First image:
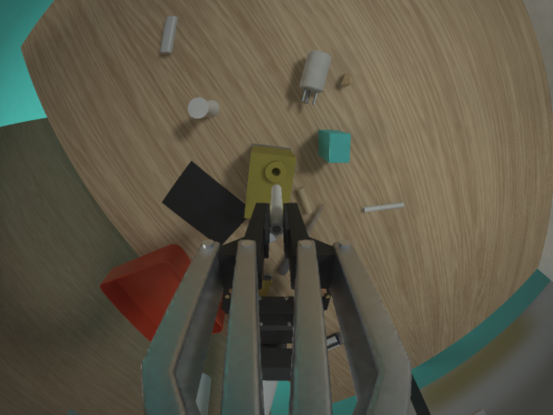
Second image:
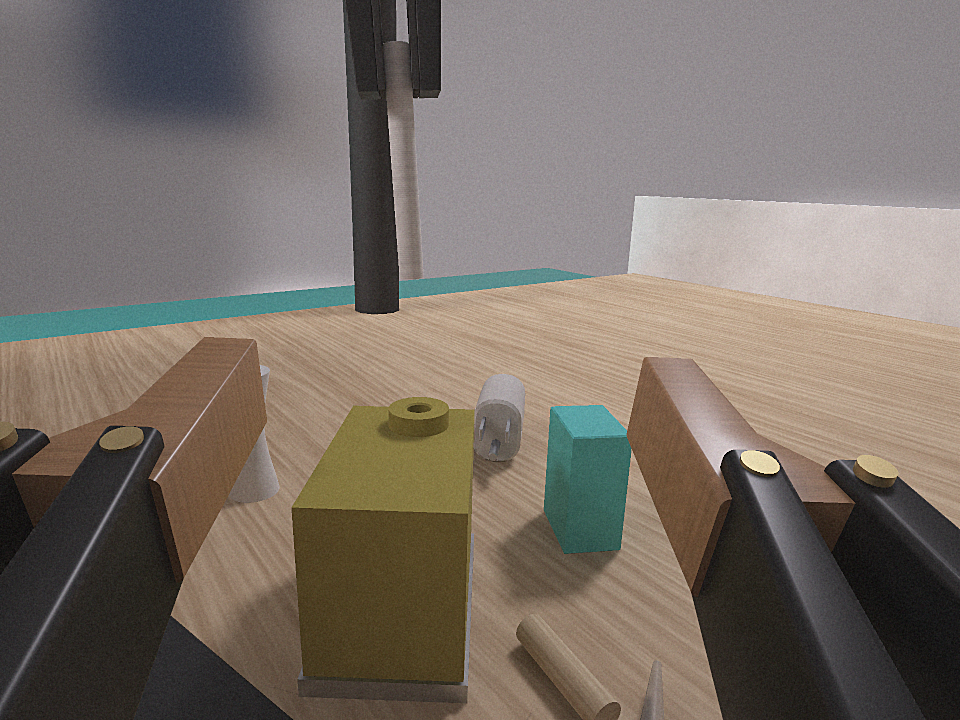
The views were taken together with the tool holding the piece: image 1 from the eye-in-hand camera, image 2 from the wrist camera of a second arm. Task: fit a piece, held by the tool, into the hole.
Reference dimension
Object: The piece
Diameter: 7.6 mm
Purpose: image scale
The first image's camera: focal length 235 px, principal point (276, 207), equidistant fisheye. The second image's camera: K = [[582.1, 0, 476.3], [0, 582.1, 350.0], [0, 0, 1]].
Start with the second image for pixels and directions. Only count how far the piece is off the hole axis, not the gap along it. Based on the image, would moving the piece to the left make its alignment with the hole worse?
Yes

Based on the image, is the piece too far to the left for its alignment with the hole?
Yes

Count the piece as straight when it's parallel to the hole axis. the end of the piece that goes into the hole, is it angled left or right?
right

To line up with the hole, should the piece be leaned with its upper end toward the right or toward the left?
Its upper end should be leaned toward the right.

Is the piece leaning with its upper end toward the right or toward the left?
Its upper end is leaning toward the left.

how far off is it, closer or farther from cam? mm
closer, 2.2 mm
